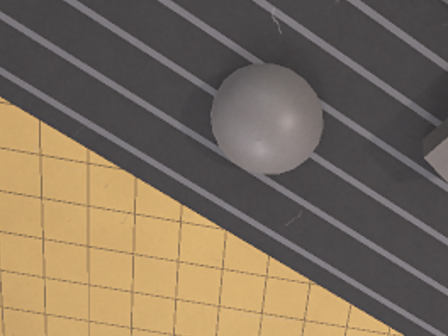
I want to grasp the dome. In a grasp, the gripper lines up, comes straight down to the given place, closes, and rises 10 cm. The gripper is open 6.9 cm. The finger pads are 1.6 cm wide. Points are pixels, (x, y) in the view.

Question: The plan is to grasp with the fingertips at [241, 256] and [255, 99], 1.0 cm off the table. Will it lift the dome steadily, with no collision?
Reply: No
